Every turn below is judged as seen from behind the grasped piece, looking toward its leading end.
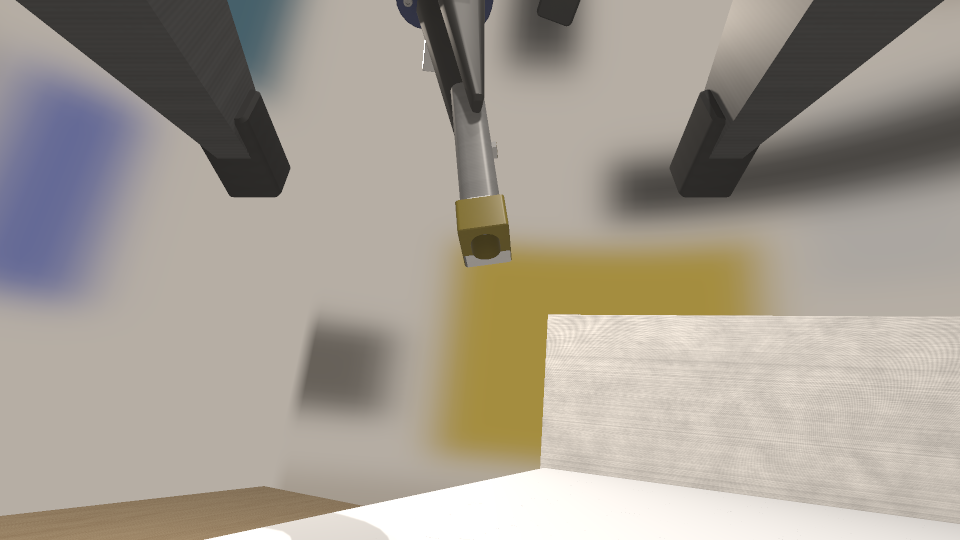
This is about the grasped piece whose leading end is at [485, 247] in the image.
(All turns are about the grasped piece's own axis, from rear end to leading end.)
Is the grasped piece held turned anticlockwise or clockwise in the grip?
clockwise
